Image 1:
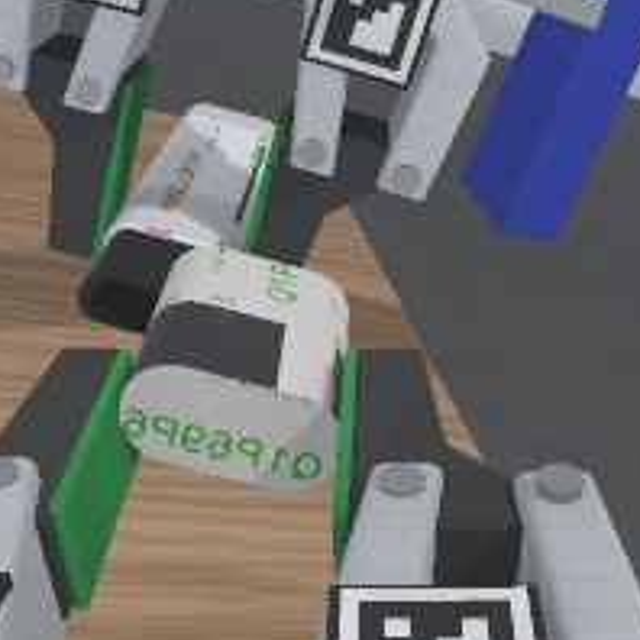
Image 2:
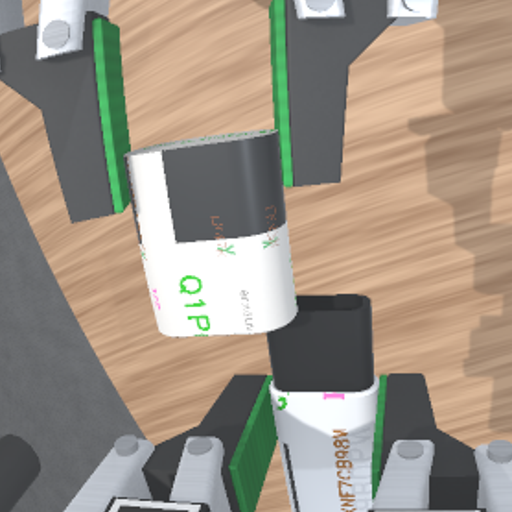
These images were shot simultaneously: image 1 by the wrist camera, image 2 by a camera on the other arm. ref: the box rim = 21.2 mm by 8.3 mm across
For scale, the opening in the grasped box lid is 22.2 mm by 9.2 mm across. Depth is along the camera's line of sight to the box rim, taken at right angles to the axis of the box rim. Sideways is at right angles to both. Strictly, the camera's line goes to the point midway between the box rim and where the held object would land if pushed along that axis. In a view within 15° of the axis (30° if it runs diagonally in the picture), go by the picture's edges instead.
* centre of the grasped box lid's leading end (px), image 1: (257,300)
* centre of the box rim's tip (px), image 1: (144,311)
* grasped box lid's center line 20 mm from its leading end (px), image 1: (242,372)
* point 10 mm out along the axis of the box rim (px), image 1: (129,344)
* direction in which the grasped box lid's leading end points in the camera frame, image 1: [-0.02, -0.50, 0.87]
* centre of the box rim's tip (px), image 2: (316,303)
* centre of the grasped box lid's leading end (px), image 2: (226,318)
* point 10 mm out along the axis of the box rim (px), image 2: (312,253)
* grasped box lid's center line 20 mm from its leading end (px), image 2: (208,214)
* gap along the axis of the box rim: 0.5 mm
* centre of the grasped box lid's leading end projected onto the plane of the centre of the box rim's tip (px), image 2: (226,320)
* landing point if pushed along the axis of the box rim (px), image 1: (257,299)

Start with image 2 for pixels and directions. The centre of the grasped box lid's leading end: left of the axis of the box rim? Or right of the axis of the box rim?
left

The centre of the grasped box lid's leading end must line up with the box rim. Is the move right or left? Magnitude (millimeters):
17.4 mm right

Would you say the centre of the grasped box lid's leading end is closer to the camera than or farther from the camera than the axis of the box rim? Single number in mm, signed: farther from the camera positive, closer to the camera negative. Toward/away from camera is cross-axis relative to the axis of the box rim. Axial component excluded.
-2.4

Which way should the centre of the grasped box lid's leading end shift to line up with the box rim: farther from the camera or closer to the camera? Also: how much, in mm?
2.4 mm farther

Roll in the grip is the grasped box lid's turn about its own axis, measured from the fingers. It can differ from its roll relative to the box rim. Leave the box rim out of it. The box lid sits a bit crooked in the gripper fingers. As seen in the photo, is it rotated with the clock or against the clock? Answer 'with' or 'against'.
with

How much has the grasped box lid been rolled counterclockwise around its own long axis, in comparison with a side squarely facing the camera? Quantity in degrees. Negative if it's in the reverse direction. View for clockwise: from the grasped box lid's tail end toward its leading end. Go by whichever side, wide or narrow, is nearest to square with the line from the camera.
-22
